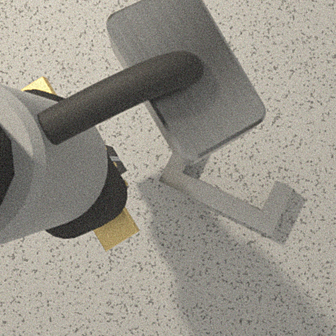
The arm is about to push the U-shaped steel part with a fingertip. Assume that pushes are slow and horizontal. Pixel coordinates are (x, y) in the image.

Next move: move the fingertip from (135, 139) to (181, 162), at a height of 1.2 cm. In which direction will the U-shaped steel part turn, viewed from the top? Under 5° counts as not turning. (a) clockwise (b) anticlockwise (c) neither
c
